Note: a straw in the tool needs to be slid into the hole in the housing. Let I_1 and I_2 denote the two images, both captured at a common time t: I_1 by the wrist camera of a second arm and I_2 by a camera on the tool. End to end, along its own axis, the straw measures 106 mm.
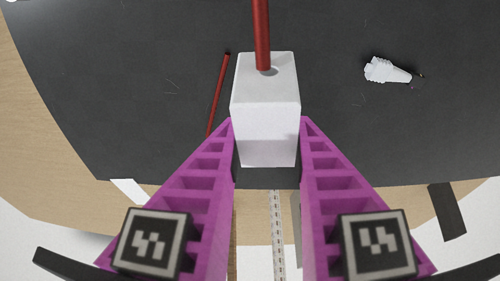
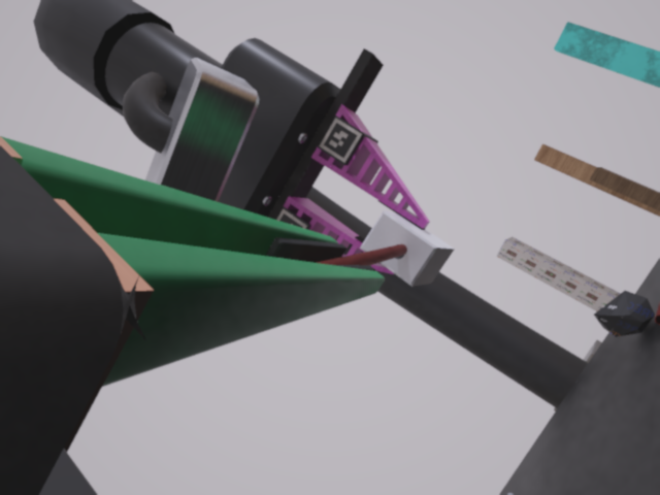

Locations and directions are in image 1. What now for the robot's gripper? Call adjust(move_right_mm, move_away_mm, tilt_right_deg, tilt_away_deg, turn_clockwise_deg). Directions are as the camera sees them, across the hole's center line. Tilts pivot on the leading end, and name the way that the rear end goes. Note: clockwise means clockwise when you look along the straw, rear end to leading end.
adjust(1.7, -1.0, 0, -8, 0)
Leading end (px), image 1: [263, 67]
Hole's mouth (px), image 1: [269, 70]
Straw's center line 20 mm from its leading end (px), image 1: [259, 7]
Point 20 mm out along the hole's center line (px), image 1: [266, 12]
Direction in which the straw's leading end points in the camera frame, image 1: [0.07, 0.72, 0.69]
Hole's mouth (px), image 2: [398, 251]
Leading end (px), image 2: [401, 249]
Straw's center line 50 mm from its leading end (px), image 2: [370, 258]
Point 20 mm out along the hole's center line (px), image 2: [381, 251]
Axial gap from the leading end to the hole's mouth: 0.5 mm
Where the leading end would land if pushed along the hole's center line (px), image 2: [402, 249]
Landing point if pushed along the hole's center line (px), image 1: [263, 69]

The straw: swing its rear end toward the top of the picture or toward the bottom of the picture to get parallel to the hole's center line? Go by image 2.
Up
